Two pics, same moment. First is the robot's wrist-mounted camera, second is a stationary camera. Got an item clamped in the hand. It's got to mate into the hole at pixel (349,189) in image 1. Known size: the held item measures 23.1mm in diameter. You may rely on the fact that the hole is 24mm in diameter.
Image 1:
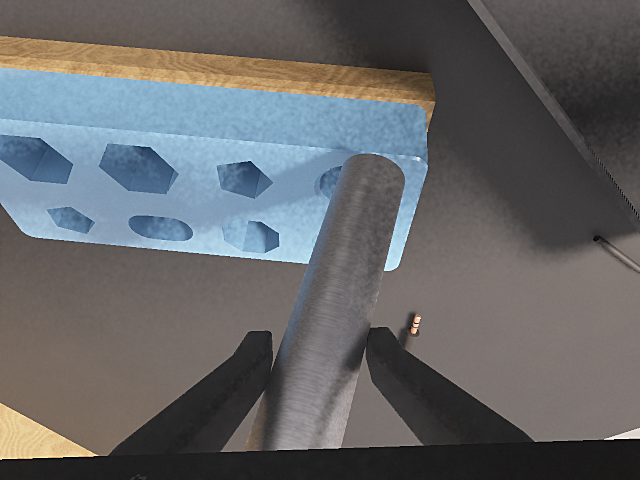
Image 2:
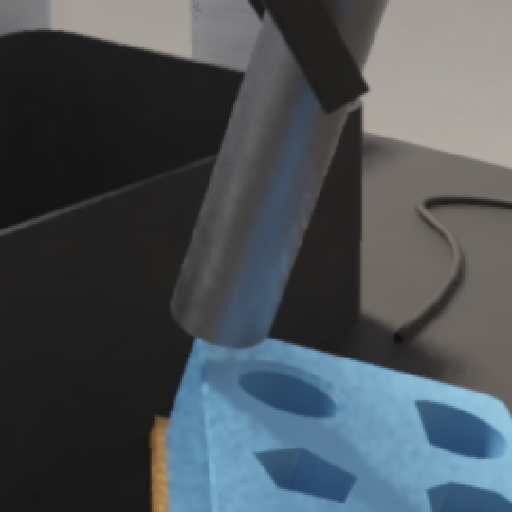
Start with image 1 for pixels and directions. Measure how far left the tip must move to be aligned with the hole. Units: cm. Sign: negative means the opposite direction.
0.85
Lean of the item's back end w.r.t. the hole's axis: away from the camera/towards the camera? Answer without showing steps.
Towards
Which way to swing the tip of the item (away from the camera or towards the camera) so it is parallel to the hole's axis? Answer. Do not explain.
Towards
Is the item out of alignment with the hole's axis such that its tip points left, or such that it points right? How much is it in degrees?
Right, 10°
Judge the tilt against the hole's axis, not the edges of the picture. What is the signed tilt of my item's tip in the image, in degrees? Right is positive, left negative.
10°
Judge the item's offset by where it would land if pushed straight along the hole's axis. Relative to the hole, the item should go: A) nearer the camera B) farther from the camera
B
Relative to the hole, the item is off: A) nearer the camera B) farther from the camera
A
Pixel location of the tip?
(372, 177)
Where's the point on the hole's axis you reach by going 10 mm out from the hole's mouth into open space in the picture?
(347, 209)
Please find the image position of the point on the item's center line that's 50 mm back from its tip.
(337, 297)
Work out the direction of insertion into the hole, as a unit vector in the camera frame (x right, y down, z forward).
[0.09, -0.82, 0.56]
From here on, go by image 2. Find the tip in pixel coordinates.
(219, 318)
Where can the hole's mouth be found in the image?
(290, 388)
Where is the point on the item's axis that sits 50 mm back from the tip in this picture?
(284, 130)
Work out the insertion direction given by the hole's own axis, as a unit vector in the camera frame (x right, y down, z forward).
[-0.35, 0.88, 0.32]
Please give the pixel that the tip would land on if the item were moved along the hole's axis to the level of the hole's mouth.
(207, 355)
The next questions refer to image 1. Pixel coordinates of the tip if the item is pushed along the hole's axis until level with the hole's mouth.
(373, 157)
